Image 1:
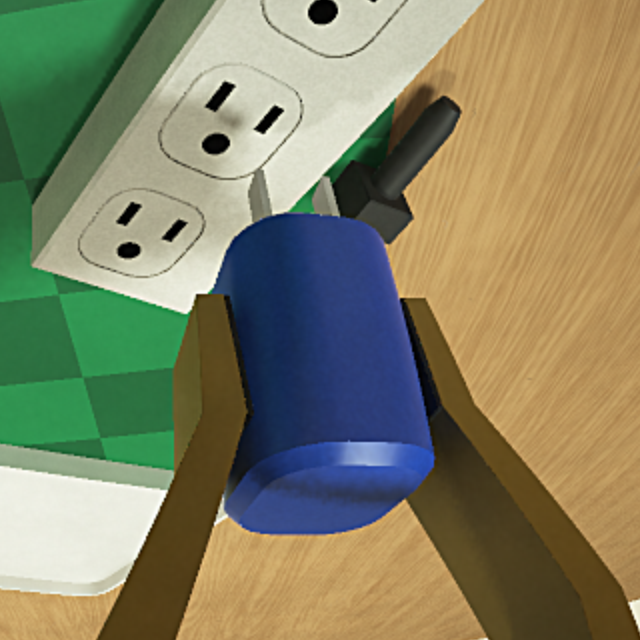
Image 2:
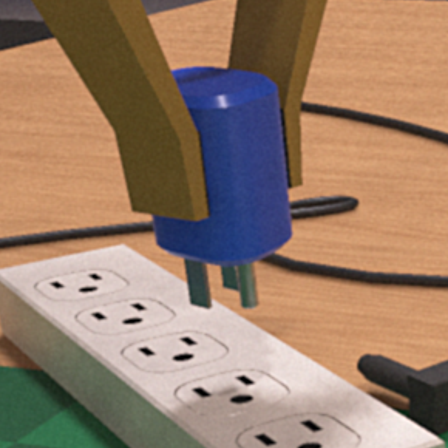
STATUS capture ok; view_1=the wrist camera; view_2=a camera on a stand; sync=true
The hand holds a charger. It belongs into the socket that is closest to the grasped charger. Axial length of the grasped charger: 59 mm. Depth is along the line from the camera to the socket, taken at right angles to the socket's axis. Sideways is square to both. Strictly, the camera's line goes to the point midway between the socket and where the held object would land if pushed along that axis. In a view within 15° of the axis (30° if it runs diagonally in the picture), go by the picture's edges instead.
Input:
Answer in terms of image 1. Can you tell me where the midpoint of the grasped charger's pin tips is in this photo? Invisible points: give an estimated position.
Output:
(280, 202)

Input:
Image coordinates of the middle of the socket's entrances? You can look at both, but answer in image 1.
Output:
(231, 125)

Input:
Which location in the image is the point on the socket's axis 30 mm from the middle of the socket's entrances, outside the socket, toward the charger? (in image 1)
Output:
(260, 227)

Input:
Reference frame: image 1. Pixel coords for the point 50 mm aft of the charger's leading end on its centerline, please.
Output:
(321, 448)

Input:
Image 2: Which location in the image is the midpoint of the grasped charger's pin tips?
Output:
(232, 302)

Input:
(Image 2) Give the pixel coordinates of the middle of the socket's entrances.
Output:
(231, 392)

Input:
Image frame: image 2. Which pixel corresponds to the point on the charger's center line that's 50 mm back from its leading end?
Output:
(208, 116)

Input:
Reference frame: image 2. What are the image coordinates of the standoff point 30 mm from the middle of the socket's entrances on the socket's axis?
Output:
(218, 286)

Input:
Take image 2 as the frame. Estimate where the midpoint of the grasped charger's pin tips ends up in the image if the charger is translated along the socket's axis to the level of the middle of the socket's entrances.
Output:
(242, 384)

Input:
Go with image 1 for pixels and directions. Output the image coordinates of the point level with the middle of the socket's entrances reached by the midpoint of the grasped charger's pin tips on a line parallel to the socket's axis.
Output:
(255, 124)

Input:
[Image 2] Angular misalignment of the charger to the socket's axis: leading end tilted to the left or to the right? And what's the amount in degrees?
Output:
0 degrees

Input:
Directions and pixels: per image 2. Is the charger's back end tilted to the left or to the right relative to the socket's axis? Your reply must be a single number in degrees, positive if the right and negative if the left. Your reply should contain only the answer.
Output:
0

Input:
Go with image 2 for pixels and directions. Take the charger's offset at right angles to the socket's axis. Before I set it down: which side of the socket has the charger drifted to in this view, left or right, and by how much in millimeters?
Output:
Right, 3.0 millimeters

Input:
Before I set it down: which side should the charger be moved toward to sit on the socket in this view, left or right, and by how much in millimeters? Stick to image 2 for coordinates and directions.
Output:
Left, 3.0 millimeters

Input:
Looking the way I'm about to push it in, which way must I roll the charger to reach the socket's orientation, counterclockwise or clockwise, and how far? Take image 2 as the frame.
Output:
Clockwise, 23°.

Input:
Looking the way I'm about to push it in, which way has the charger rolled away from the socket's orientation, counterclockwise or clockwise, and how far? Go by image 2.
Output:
Counterclockwise, 23°.

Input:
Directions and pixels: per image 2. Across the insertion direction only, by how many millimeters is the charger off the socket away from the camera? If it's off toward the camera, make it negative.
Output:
+4.2 mm

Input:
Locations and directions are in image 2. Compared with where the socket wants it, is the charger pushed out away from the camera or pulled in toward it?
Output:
Pushed out

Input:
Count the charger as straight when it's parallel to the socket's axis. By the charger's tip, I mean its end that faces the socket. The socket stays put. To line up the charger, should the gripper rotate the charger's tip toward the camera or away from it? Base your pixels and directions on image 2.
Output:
Rotate the tip 4° toward the camera.

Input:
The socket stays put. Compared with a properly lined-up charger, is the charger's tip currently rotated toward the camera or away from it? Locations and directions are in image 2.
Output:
The tip is rotated 4° away from the camera.
